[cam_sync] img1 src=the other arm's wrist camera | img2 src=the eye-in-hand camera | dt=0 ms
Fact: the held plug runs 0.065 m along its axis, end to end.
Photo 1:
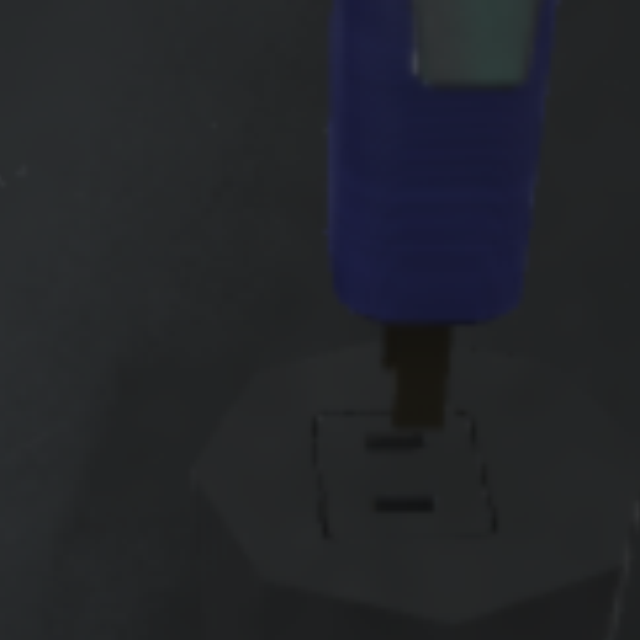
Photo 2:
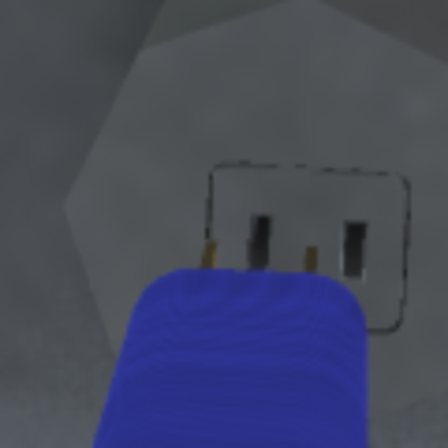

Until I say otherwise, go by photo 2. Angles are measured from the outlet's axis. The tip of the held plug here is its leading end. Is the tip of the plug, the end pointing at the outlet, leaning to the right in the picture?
No
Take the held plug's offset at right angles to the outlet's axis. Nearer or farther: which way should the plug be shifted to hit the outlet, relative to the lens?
Farther
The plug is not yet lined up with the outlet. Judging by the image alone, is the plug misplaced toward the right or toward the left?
Toward the left
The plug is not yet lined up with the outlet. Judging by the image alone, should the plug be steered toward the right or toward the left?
Toward the right
